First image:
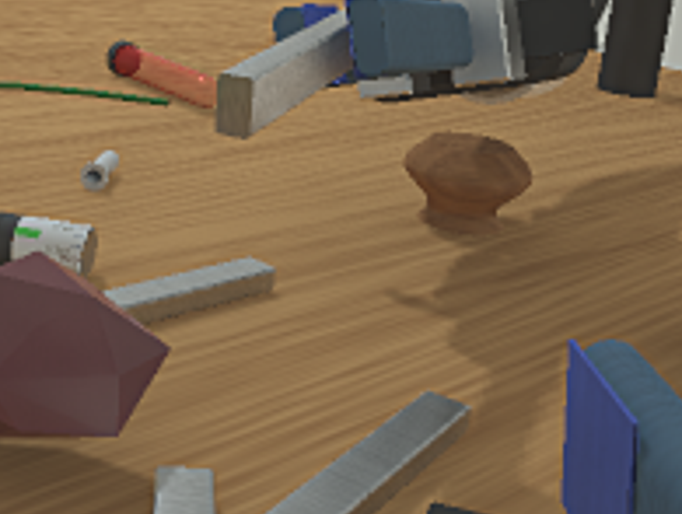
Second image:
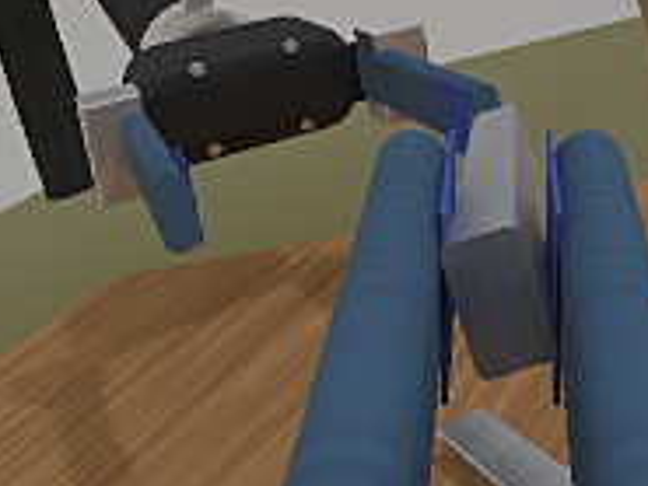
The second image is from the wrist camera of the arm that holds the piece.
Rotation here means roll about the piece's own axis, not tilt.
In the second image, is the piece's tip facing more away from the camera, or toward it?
Away

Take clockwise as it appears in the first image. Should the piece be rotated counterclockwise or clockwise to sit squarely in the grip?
Counterclockwise

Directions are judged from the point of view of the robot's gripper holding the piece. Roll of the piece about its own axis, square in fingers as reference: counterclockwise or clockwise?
Counterclockwise

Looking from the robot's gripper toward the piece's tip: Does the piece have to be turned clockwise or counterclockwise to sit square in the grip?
Clockwise

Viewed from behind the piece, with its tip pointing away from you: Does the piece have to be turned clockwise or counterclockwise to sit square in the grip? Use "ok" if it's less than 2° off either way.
Clockwise
